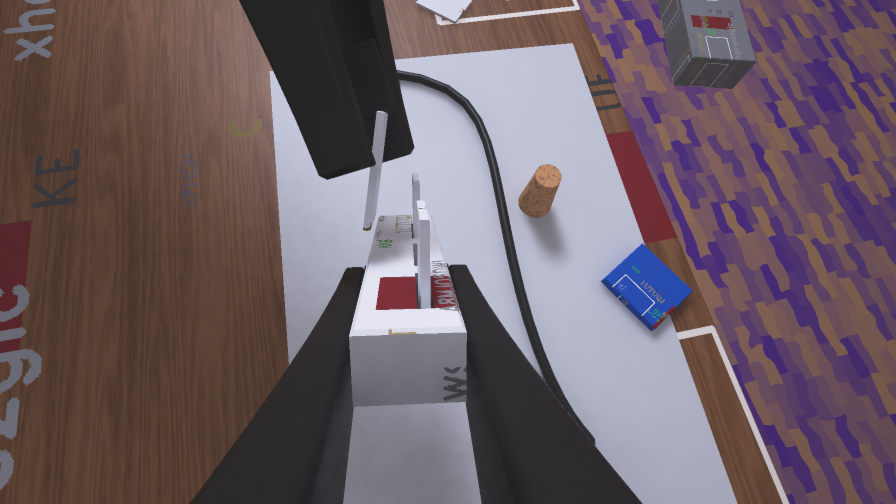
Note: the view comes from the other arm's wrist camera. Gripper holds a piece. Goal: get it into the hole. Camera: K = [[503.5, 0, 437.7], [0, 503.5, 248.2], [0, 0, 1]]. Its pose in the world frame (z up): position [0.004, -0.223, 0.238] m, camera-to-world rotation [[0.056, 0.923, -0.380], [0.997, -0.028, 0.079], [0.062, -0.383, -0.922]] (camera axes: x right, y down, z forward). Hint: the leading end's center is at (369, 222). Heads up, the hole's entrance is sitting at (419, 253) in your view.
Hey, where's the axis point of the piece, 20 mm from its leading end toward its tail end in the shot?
(377, 154)

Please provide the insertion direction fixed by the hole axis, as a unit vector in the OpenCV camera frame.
[0.01, 0.97, 0.25]

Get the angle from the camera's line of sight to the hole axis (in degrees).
75

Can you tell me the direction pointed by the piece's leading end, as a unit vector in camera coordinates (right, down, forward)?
[-0.15, 0.96, 0.23]

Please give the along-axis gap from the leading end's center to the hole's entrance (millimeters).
9

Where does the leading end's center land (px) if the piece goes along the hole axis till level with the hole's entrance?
(371, 252)

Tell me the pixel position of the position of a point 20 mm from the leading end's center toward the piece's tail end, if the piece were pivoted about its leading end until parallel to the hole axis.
(366, 154)

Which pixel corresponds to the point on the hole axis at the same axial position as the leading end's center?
(418, 223)

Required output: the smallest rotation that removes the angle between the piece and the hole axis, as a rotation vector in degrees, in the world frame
[5, 0, 7]

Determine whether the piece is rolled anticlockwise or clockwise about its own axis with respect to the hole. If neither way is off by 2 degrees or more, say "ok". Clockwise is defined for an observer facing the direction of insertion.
ok

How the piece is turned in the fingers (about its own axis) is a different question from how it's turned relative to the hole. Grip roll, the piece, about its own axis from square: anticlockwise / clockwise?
Anticlockwise

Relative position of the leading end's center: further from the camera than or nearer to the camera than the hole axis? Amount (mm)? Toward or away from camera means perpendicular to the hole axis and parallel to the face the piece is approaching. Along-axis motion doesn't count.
3 mm further

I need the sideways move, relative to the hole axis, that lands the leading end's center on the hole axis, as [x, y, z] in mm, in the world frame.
[1.7, 14.4, 2.3]

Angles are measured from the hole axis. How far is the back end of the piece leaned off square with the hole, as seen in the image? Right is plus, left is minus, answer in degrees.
9°

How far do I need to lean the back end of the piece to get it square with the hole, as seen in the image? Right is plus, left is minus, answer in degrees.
-9°

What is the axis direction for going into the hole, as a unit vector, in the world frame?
[0.80, 0.00, -0.60]

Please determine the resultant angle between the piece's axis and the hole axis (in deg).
9
